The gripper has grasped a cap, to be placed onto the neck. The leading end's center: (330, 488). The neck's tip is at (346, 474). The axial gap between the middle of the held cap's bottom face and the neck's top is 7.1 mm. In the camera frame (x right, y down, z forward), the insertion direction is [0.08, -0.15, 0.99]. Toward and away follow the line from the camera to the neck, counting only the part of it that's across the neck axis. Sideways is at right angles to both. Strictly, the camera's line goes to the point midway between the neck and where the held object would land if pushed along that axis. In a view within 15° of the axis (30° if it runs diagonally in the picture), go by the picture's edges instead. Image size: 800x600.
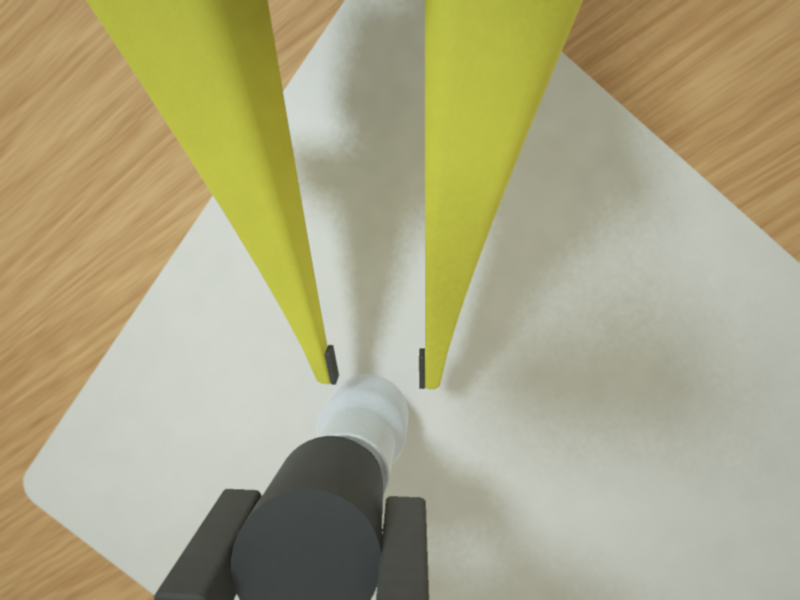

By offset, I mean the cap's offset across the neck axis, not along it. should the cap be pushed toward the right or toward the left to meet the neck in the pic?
toward the right
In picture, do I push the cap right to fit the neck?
Yes
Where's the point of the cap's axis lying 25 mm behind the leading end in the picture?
(310, 552)
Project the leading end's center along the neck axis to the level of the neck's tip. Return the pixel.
(336, 472)
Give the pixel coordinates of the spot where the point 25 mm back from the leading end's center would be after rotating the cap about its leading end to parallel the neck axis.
(298, 567)
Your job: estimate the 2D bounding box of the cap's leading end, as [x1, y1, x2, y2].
[276, 435, 383, 541]
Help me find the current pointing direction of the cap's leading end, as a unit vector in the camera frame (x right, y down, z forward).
[-0.03, 0.00, 1.00]
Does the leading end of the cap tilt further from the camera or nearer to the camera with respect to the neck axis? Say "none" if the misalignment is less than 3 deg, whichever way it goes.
further
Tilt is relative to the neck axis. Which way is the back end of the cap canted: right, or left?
It's canted right.
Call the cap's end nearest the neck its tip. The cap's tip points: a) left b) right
a
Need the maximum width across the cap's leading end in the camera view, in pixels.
108 px
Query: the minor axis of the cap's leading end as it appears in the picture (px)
105 px
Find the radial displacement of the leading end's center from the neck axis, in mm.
3.1 mm
